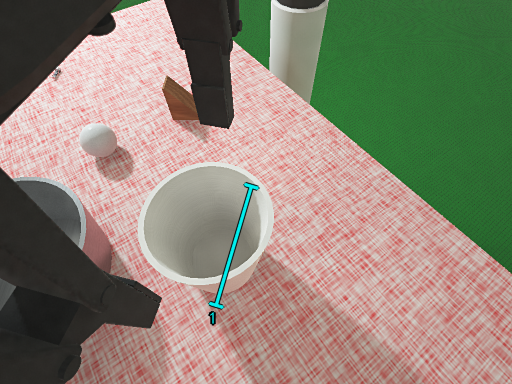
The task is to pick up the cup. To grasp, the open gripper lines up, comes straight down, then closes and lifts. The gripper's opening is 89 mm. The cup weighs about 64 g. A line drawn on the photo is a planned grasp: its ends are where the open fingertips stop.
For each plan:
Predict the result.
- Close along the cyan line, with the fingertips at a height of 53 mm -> It's held firmly, and lifts cleanly.
